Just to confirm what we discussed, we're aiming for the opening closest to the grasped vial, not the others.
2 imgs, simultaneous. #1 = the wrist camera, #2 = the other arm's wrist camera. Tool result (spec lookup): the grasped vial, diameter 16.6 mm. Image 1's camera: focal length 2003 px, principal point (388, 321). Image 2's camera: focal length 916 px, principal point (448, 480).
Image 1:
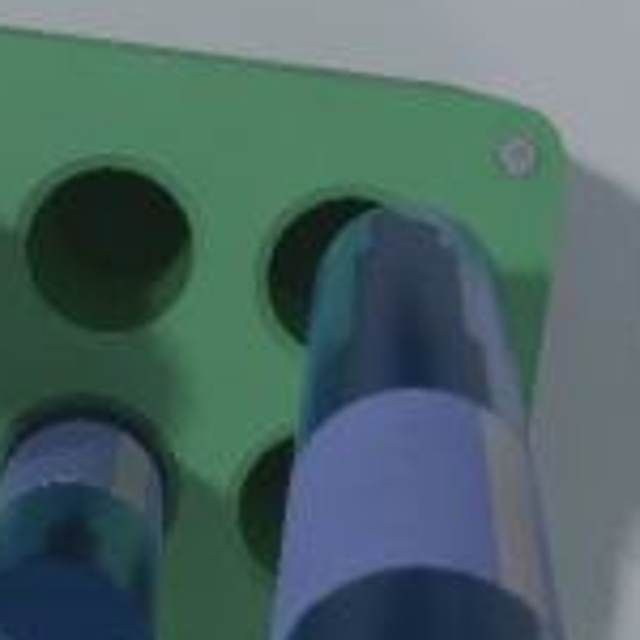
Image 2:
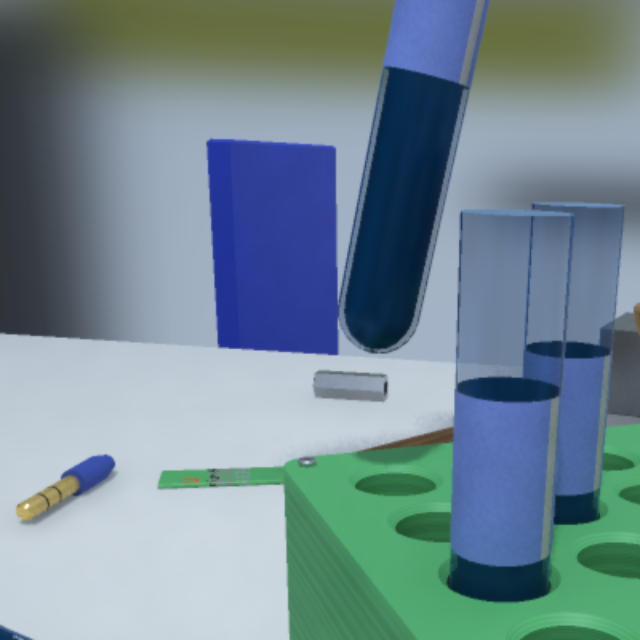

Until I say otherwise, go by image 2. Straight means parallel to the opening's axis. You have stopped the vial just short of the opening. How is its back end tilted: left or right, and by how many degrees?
Right, 11°
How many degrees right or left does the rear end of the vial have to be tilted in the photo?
11° left.
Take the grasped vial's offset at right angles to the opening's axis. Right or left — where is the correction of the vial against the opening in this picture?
Right
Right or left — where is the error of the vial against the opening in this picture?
Left
